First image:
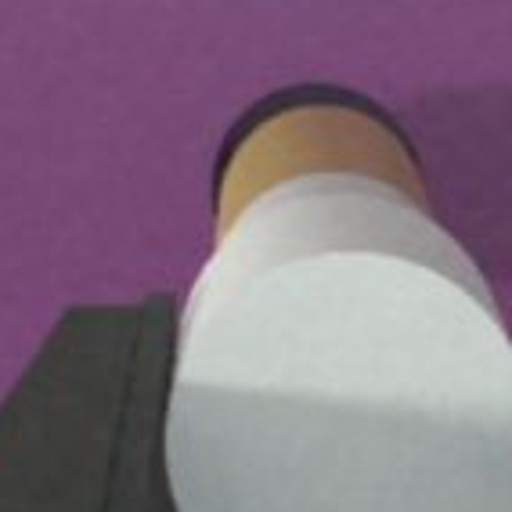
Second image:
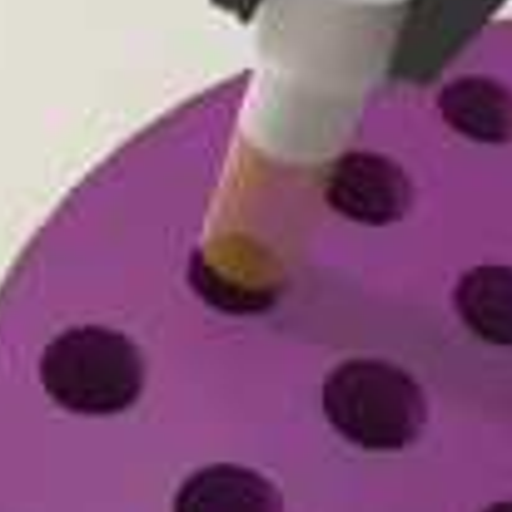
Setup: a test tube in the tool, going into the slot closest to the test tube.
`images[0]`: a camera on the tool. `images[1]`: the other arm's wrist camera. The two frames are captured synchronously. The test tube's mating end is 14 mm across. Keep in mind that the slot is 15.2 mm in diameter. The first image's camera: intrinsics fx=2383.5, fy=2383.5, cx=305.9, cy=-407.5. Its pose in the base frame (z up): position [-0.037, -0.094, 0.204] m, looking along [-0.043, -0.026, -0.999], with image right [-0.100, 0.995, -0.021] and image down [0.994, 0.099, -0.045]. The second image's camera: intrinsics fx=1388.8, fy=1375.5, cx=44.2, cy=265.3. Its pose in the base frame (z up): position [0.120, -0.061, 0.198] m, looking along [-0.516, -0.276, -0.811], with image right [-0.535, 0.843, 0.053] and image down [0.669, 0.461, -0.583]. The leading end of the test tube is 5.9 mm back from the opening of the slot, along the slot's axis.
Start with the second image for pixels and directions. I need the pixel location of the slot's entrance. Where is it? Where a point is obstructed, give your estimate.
(237, 273)
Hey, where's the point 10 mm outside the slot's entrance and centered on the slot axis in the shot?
(249, 234)
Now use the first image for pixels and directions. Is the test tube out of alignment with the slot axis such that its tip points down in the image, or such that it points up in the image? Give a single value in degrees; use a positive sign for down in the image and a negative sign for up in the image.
+1
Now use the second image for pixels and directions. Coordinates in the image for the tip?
(247, 251)
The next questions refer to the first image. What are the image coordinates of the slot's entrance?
(316, 188)
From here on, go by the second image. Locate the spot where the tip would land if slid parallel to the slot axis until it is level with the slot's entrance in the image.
(240, 274)
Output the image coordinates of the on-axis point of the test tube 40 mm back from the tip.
(317, 60)
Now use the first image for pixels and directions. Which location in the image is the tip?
(321, 205)
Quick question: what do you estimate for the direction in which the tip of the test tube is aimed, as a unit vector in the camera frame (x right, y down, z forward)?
[-0.02, 0.07, 1.00]
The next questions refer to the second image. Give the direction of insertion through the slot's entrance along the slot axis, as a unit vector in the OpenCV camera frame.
[-0.05, 0.58, 0.81]
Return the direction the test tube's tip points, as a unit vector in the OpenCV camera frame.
[-0.10, 0.58, 0.81]
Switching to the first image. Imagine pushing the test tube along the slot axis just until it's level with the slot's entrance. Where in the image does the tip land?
(322, 188)
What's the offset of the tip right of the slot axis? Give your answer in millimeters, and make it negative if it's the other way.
+0.5
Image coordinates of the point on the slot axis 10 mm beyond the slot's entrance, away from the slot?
(313, 218)
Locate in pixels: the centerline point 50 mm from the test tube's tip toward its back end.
(345, 396)
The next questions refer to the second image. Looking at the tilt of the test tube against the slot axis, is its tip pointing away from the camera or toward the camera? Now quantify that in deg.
Toward, 1°
